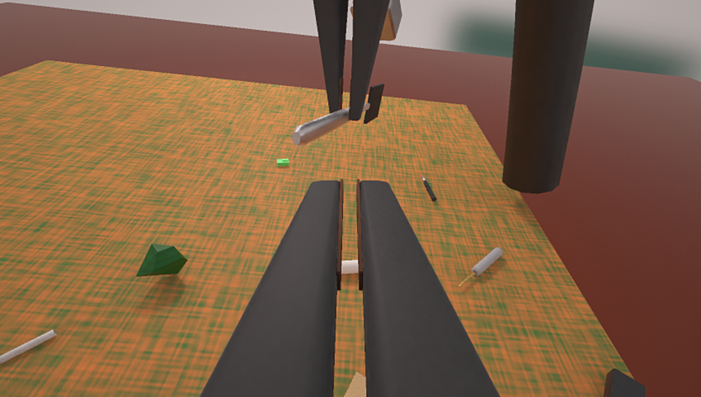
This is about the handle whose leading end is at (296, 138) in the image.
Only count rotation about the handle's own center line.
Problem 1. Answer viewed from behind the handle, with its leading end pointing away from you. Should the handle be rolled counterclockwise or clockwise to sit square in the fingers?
clockwise
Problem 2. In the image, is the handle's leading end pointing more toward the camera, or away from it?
toward
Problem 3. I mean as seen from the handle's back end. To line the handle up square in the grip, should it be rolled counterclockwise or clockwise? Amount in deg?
clockwise, 8°
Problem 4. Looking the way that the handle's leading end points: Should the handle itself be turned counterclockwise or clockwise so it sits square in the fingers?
clockwise
